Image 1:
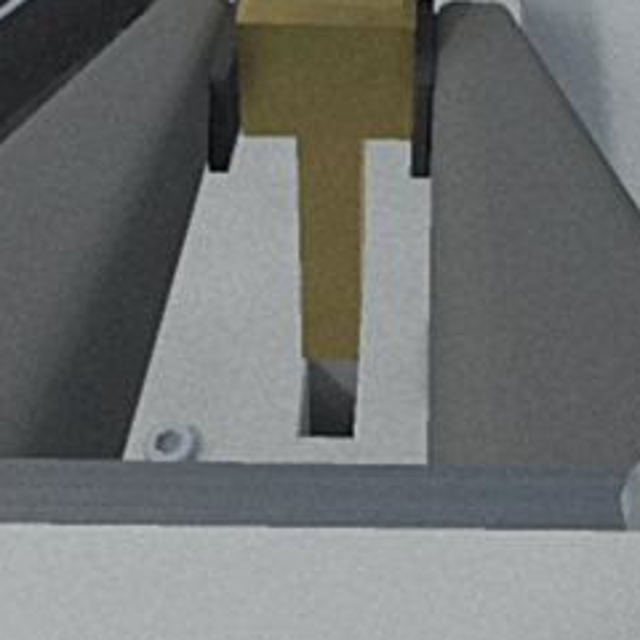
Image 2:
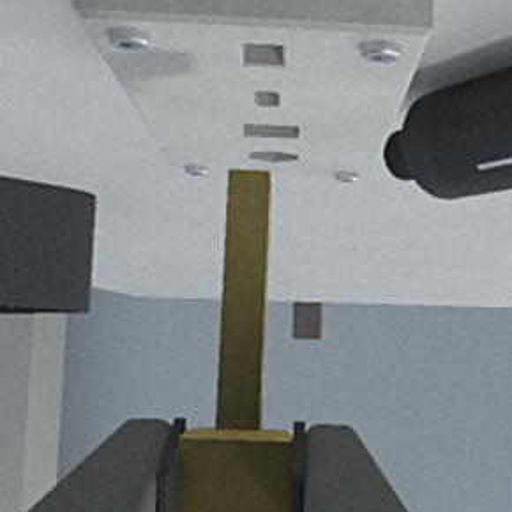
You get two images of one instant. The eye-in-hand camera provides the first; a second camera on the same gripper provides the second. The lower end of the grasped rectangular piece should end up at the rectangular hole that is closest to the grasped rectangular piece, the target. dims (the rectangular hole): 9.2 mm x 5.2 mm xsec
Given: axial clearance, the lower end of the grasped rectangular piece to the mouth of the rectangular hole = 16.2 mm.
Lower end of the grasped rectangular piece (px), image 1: (333, 316)
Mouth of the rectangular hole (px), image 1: (330, 392)
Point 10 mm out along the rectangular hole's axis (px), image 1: (330, 327)
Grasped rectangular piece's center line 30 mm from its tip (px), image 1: (332, 86)
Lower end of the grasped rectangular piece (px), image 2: (251, 177)
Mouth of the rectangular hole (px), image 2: (262, 56)
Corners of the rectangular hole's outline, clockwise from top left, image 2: (239, 43), (282, 45), (283, 68), (243, 66)
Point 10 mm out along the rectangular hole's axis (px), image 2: (258, 134)
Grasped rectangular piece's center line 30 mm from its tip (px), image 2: (239, 427)
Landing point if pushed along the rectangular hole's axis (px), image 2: (256, 47)
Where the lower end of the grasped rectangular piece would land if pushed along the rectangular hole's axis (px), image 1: (333, 423)
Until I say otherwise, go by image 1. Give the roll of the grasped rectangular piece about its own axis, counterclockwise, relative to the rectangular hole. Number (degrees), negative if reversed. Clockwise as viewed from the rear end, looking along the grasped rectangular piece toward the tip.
0
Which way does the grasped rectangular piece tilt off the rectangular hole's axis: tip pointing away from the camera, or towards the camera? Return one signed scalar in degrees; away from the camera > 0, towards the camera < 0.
+2
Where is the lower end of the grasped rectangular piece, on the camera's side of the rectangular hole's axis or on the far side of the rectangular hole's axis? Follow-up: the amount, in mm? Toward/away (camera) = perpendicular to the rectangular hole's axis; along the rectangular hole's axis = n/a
Camera's side, 3.4 mm
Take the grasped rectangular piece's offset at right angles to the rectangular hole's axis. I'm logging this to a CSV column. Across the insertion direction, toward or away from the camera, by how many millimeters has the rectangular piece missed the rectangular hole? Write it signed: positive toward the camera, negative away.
3.4
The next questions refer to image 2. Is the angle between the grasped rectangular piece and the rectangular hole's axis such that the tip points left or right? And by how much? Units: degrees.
0°
